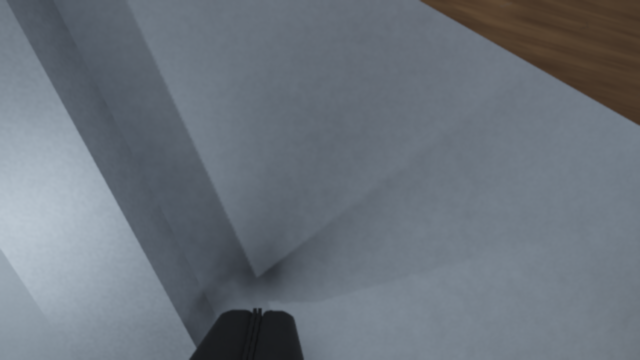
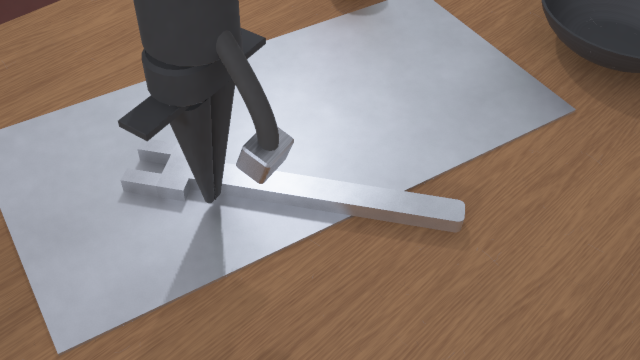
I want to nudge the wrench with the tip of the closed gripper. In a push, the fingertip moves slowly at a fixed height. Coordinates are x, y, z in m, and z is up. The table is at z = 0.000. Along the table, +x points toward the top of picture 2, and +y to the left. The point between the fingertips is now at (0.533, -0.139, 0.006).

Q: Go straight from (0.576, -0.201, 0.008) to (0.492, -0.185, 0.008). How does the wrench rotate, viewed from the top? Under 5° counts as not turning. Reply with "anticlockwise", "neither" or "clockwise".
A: clockwise
